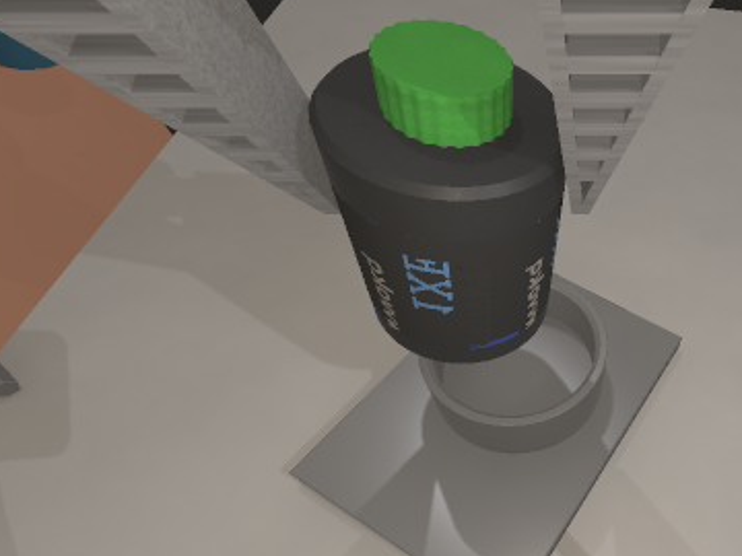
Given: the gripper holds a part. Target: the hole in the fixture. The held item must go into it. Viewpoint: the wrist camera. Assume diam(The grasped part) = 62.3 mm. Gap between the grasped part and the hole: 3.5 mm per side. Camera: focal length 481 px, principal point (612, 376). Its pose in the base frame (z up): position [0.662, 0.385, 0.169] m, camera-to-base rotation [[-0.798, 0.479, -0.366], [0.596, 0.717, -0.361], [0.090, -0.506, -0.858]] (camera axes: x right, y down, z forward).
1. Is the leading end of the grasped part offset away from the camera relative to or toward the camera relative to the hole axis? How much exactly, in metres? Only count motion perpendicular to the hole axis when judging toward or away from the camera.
Away, 0.005 m
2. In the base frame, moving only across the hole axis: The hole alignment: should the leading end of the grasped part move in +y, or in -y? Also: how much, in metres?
+y, 0.010 m
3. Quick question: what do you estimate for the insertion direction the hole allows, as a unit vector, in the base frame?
[0.00, 0.00, -1.00]
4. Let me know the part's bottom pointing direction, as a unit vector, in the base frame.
[0.09, -0.07, -0.99]
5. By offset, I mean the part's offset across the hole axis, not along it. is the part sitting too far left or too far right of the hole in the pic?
too far left
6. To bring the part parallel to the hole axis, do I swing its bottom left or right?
Right
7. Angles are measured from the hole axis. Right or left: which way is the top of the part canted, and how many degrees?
Right, 6 degrees
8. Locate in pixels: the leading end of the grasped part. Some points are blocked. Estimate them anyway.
(464, 295)
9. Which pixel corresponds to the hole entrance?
(514, 340)
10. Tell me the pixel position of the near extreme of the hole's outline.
(531, 411)
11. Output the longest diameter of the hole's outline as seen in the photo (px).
165 px
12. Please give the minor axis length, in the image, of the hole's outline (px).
134 px
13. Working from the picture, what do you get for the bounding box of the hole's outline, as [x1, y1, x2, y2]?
[430, 279, 595, 413]
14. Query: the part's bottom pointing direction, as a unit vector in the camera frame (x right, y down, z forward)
[-0.20, 0.50, 0.84]
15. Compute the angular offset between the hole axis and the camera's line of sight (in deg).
35 deg
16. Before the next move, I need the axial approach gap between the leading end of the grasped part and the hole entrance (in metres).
0.027 m
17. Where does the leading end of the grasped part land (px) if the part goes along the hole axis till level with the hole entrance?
(475, 337)
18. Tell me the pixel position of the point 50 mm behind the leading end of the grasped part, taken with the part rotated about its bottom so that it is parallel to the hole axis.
(434, 182)
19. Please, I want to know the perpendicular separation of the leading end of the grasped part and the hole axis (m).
0.017 m
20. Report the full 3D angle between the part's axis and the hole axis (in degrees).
7 deg
